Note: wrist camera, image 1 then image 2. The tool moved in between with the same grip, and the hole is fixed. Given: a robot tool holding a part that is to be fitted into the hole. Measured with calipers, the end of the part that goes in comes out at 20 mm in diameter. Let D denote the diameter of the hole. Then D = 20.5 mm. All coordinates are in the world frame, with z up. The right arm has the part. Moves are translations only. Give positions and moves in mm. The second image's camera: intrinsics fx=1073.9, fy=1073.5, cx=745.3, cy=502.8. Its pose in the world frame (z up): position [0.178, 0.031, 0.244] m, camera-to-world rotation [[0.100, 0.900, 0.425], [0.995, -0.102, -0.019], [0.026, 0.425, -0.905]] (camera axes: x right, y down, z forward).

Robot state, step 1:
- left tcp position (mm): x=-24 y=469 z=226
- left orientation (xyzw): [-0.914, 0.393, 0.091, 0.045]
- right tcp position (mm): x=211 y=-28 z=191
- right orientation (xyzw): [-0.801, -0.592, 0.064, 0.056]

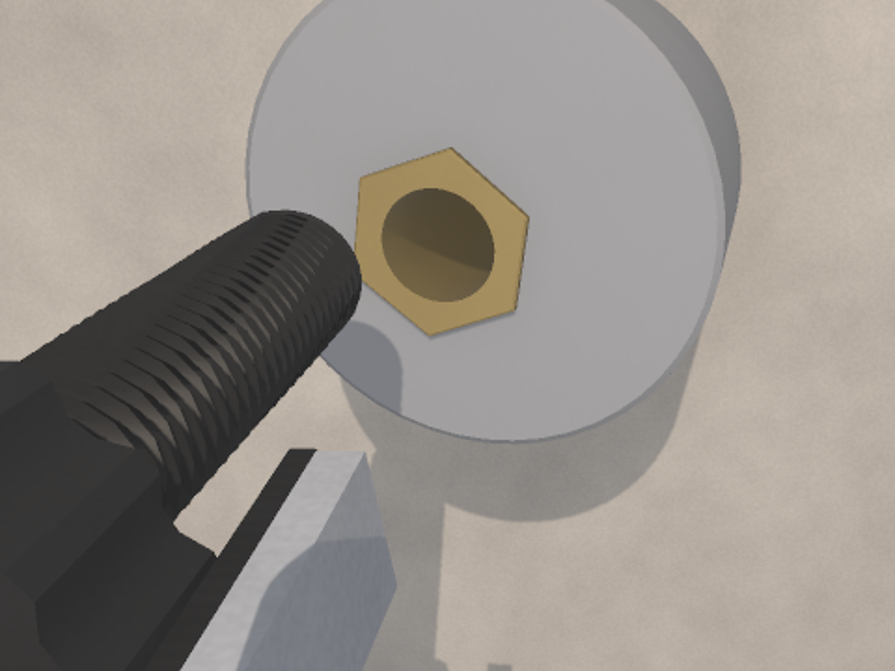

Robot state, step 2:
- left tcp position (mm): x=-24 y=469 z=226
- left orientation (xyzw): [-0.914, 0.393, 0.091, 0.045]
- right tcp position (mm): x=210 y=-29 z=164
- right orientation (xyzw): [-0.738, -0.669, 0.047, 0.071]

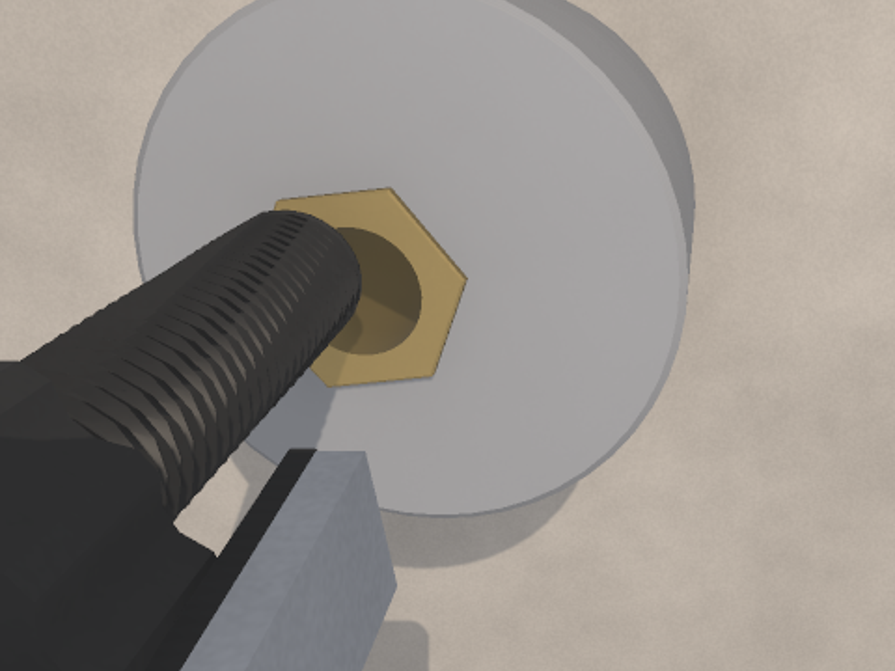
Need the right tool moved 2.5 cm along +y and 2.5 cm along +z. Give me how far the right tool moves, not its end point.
x=0 y=25 z=25
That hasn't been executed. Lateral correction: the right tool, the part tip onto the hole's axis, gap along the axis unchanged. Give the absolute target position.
x=215 y=-23 z=164
